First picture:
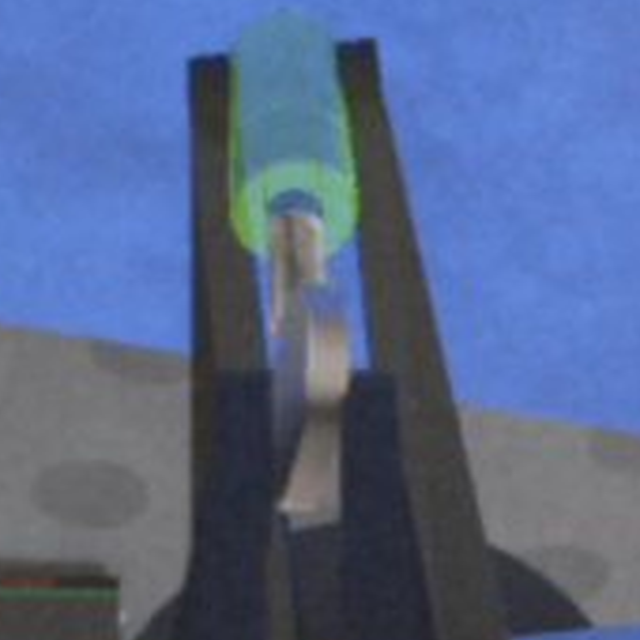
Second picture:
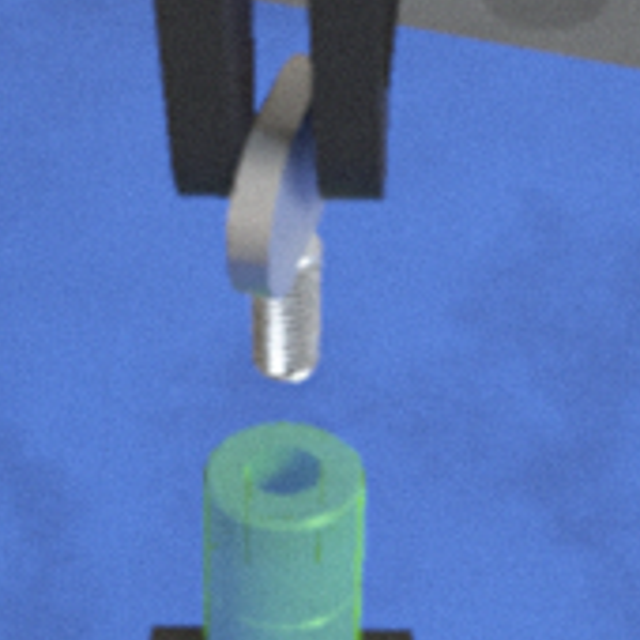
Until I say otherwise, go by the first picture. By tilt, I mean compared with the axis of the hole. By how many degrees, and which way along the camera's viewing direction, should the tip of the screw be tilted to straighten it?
9° away from the camera
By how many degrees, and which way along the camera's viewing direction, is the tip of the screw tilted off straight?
9° toward the camera
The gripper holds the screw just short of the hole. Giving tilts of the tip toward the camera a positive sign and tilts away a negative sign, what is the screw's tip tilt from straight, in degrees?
+9°
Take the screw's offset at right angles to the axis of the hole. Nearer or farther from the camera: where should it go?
farther
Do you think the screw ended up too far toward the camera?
Yes
